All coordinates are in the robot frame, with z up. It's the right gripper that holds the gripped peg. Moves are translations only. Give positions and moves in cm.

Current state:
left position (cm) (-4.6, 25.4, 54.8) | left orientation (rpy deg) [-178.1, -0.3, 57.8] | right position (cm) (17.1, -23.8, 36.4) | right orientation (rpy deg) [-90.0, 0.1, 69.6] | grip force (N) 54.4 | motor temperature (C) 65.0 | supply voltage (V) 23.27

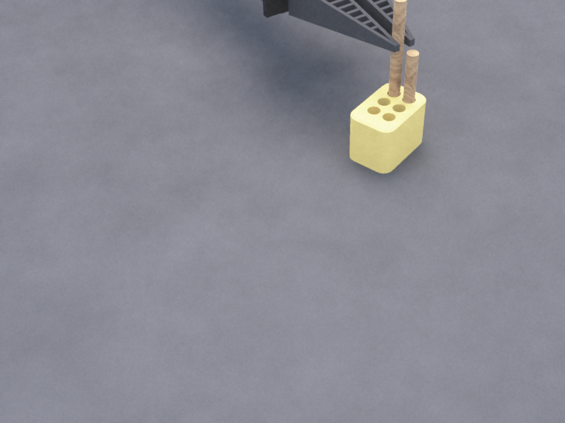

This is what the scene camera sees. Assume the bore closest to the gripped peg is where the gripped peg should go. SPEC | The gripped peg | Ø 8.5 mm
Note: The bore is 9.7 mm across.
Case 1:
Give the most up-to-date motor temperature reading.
65.0 C
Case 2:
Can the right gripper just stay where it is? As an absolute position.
(17.1, -23.8, 36.4)
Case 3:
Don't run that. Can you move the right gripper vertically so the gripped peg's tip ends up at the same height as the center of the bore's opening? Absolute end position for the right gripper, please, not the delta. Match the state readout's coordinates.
(17.1, -23.8, 36.4)
